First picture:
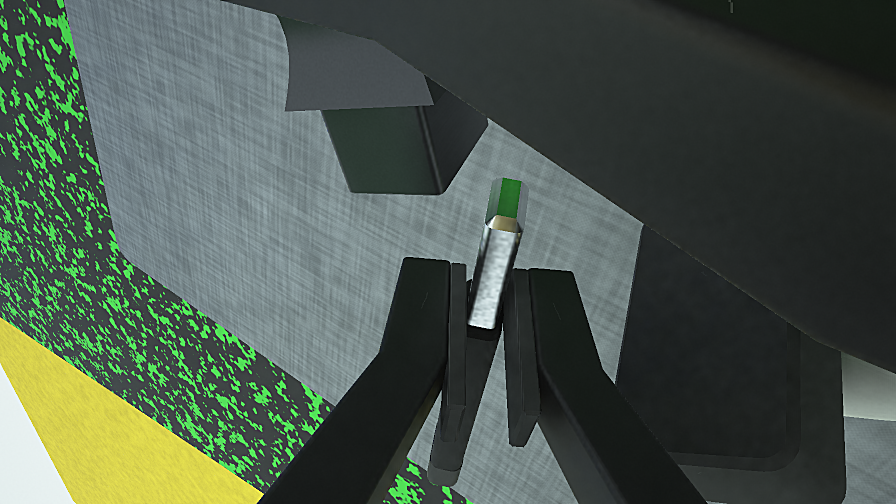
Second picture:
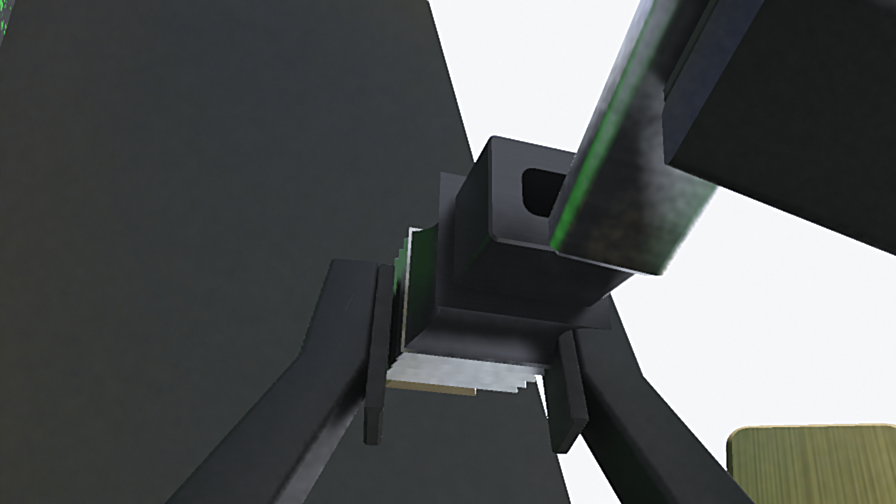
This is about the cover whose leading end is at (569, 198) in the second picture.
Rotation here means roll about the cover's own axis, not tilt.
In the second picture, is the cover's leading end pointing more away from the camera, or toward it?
toward
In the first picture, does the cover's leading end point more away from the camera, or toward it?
away
